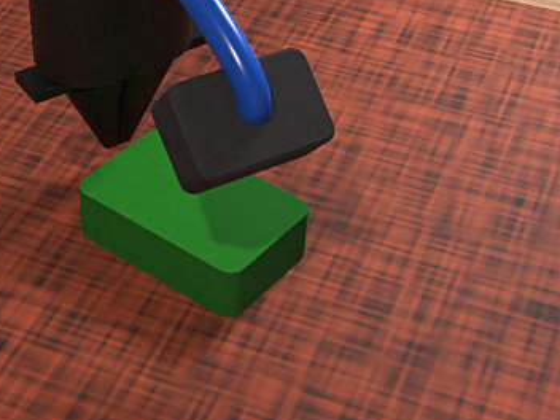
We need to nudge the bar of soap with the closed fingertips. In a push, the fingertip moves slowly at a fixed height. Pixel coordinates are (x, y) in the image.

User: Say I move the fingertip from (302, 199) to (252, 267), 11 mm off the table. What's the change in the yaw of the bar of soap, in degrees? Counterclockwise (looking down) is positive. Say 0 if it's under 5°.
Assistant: -42

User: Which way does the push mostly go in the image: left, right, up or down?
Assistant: down
